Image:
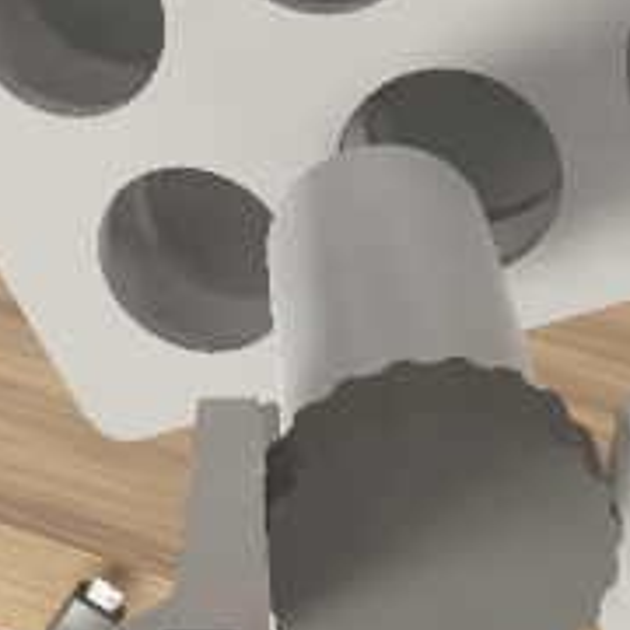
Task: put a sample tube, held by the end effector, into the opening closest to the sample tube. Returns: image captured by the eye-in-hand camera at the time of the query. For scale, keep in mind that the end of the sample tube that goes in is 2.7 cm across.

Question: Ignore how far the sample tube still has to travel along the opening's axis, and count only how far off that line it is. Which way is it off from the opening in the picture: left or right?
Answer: Left

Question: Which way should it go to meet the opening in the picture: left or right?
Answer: Right

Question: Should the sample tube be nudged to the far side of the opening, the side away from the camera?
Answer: No

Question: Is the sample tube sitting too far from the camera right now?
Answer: Yes

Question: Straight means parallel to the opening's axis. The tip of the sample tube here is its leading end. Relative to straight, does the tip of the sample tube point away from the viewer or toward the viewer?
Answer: away

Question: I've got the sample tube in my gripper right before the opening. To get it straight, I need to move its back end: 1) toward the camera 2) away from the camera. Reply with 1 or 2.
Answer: 2

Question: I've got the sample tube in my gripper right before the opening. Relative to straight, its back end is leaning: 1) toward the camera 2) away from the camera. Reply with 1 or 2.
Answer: 1

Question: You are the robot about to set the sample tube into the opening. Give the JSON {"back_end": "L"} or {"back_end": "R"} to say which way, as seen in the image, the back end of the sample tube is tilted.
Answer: {"back_end": "R"}

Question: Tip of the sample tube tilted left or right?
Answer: Left

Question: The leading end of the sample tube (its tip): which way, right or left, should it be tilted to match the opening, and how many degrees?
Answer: Right, 17°
